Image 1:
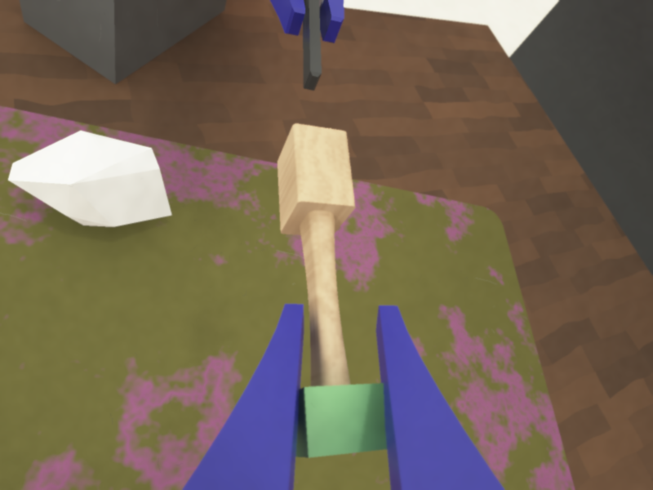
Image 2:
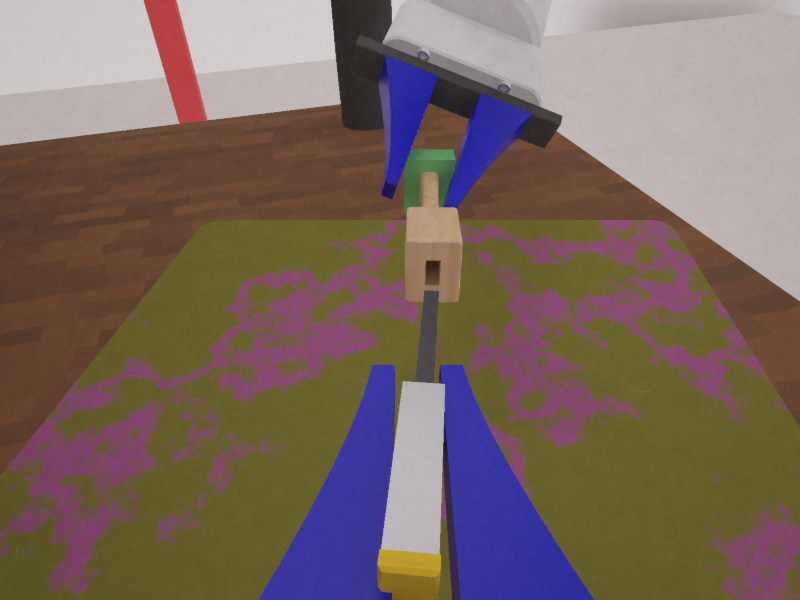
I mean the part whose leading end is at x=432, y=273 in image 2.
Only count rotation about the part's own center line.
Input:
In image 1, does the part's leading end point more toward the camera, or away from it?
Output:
away
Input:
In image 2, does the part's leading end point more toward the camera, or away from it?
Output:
toward
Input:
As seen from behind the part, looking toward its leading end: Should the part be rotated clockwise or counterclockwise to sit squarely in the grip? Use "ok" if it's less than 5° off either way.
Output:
counterclockwise
